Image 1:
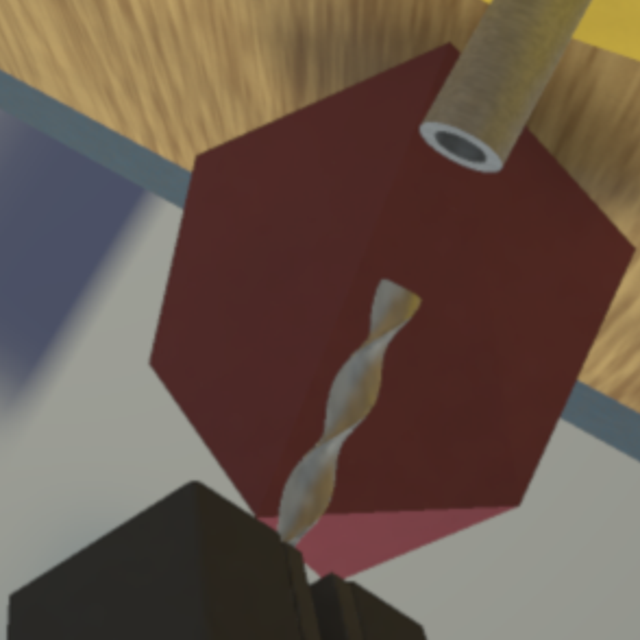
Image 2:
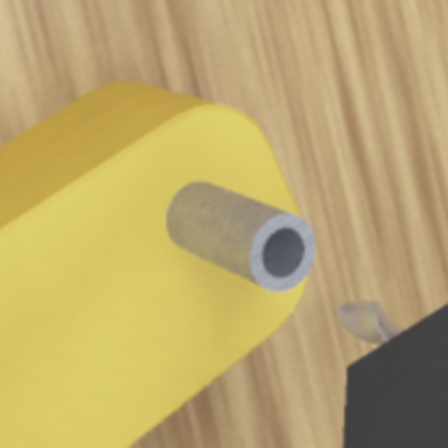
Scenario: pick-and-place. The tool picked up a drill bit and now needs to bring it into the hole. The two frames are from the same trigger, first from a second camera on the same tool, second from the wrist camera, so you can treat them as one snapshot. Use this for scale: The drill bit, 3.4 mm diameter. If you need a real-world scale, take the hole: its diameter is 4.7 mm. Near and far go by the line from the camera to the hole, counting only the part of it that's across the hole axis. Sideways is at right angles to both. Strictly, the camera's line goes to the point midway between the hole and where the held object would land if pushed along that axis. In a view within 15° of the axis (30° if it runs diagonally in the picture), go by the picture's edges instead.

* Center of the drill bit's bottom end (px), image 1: (401, 289)
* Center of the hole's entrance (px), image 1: (460, 147)
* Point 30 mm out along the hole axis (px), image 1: (287, 460)
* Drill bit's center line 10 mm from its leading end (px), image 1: (349, 401)
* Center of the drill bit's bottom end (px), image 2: (352, 310)
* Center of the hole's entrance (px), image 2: (283, 252)
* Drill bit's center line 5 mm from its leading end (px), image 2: (382, 327)
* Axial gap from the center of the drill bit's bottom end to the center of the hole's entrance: 13.8 mm
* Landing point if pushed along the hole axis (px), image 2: (274, 274)
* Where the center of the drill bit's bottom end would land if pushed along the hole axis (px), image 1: (478, 149)

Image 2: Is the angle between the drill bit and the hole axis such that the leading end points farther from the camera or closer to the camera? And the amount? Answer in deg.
2° farther

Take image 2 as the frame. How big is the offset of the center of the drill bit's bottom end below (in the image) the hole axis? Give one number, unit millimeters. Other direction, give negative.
2.1

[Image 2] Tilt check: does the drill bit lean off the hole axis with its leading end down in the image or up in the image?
Up
